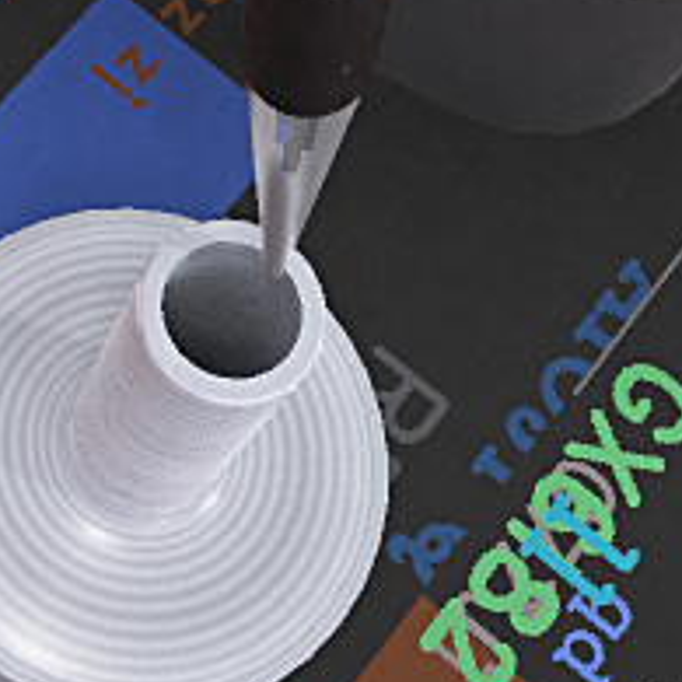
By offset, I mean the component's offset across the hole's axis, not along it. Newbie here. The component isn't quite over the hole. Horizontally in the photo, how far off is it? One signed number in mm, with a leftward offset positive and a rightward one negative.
-4.3 mm
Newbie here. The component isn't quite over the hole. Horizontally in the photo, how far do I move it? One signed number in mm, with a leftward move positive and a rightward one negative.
+4.3 mm
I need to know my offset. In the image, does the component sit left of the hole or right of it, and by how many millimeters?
Right of it, 4.3 mm
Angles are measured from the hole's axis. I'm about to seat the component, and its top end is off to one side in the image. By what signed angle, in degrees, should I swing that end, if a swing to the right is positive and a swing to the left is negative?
10°
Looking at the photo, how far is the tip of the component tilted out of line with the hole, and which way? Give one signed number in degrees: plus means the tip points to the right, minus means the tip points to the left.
10°
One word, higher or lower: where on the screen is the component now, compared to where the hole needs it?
higher
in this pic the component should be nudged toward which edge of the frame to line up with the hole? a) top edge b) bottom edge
b
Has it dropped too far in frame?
No
